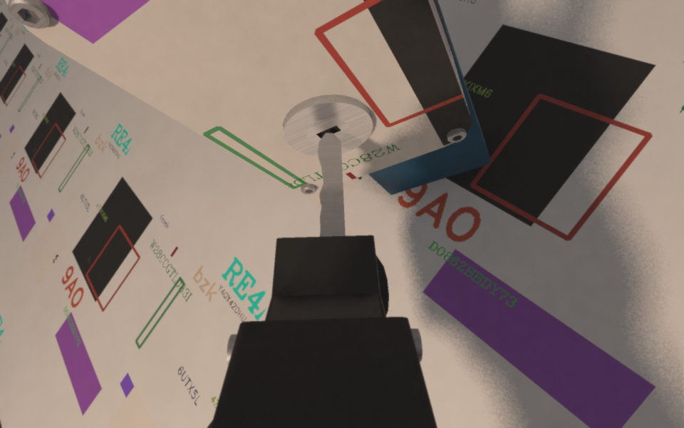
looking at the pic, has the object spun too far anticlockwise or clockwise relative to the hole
clockwise
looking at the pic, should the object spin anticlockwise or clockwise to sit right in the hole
anticlockwise
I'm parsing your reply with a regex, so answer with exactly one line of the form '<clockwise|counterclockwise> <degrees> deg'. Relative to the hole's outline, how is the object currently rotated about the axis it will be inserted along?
clockwise 29 deg
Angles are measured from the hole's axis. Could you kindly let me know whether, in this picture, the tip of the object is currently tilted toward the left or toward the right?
The tip is tilted toward the right.
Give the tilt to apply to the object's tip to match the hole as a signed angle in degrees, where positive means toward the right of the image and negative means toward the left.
-4°
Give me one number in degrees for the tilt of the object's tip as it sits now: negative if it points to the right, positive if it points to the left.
-4°
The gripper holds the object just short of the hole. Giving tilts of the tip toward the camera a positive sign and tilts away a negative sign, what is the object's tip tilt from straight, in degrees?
-9°
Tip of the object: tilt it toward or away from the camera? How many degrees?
Toward, 9°
